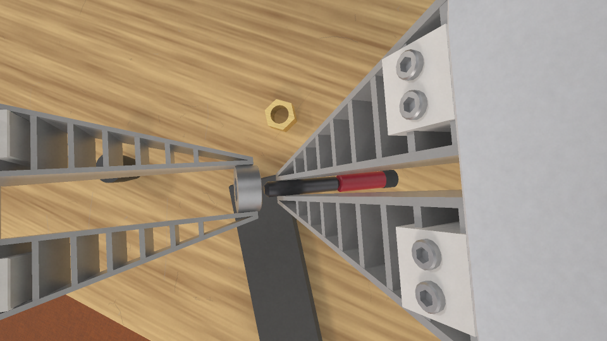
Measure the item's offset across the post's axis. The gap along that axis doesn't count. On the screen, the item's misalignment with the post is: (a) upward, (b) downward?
(a) upward
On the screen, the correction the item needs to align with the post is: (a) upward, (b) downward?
(b) downward
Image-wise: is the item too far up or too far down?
Too far up
